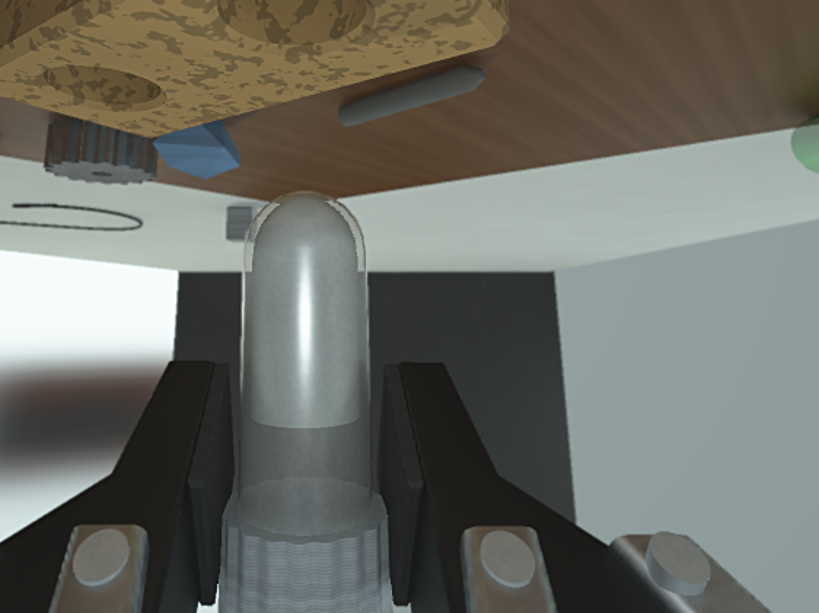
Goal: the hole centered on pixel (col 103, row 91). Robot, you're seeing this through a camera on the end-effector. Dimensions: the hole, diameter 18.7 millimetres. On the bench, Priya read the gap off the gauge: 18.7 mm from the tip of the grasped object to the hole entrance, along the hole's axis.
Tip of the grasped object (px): [304, 192]
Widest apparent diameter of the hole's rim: 119 px
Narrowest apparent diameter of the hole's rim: 38 px
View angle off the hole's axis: 70 degrees
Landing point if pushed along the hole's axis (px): [306, 76]

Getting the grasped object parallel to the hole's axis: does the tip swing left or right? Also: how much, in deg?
Right, 1 degree

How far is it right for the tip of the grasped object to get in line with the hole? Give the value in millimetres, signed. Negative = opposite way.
-32.2

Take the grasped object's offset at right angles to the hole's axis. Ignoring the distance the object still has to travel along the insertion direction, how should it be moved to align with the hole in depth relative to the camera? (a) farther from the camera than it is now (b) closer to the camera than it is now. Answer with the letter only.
a

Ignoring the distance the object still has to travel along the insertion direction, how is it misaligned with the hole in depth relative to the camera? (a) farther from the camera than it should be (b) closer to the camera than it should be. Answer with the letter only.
b
